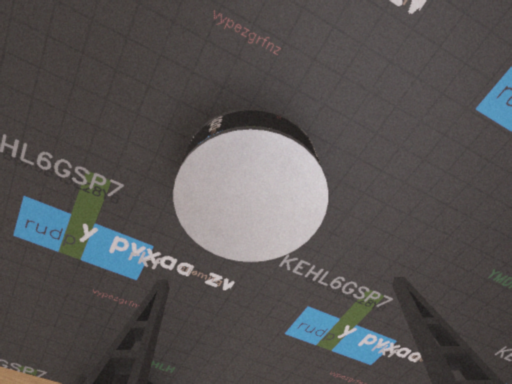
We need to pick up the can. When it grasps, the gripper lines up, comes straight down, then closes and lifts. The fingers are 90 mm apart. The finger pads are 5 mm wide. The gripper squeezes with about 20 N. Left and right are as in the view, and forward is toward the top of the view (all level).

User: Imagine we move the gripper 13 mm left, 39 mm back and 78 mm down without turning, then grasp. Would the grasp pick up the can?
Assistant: No

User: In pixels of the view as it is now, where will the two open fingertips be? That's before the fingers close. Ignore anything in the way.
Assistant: [178, 240] and [321, 238]

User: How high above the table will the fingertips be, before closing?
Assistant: 21 mm

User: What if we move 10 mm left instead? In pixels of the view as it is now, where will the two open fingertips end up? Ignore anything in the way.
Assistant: [144, 284] and [368, 281]

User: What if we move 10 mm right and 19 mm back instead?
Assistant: [197, 316] and [408, 314]
